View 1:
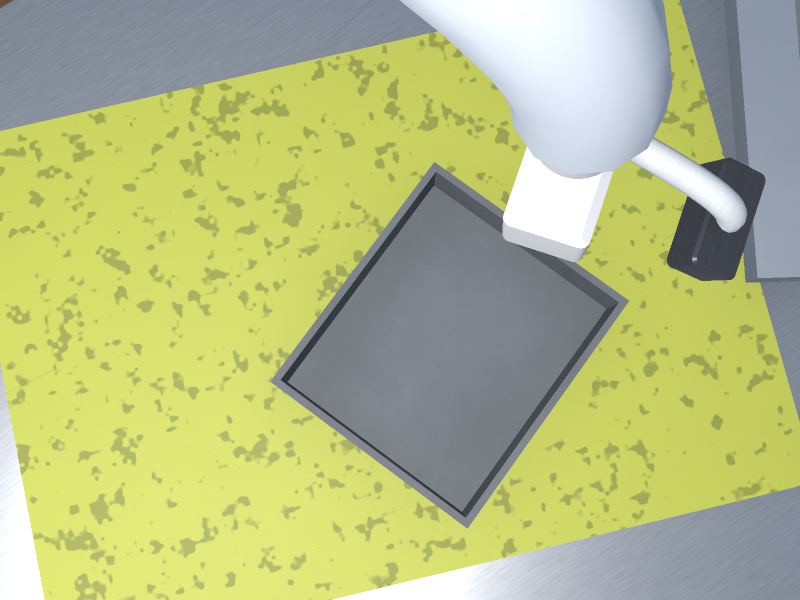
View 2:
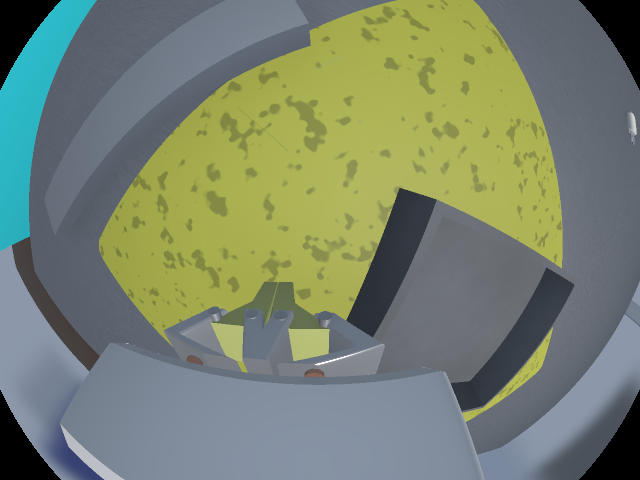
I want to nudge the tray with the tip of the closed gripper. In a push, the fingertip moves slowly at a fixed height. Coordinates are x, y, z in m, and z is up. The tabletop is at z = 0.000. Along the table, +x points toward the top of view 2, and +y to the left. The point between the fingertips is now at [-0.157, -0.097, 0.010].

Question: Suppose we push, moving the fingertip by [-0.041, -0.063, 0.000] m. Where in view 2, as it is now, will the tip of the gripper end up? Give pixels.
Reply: [396, 354]

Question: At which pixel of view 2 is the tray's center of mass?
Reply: [462, 335]

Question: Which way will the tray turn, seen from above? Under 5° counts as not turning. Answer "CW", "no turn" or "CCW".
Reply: CCW

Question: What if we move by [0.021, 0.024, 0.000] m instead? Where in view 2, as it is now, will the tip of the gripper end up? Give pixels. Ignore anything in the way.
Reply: [225, 259]

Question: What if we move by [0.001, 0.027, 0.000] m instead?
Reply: [227, 297]
